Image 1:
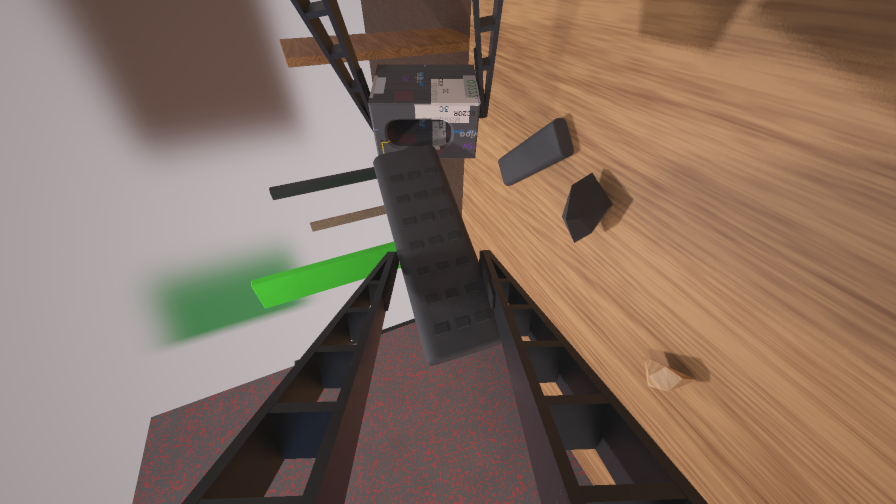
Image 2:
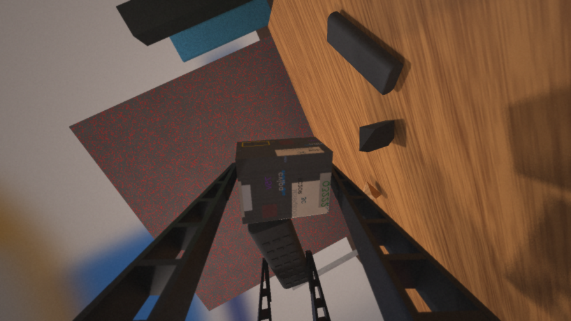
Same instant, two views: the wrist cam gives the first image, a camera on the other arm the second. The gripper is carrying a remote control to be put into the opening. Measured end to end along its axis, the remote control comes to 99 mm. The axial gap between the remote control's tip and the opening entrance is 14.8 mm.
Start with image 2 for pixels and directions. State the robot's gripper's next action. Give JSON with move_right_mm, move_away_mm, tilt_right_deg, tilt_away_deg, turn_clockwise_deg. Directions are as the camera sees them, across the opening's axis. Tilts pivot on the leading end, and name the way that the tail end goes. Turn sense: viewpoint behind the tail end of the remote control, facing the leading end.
{"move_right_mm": 7.4, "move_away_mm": -3.2, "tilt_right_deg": -15, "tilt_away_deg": -14, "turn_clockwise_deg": 0}
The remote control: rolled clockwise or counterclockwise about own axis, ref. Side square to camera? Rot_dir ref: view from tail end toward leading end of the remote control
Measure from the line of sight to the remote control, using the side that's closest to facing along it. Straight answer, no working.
Counterclockwise
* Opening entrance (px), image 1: (419, 134)
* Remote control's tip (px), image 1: (405, 158)
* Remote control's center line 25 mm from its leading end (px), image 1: (417, 197)
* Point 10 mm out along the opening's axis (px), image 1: (418, 146)
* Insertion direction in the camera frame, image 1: [-0.03, -0.80, 0.61]
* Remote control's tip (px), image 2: (268, 220)
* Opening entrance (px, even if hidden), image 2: (277, 205)
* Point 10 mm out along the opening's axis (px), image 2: (278, 216)
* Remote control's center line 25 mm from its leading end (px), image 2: (277, 238)
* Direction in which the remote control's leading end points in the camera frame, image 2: [-0.24, -0.77, -0.59]
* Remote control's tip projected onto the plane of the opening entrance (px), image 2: (267, 203)
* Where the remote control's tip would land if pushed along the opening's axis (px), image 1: (406, 141)
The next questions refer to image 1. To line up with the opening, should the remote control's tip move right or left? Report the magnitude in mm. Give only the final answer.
6.5 mm right
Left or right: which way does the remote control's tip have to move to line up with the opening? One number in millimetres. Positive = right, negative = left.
6.5
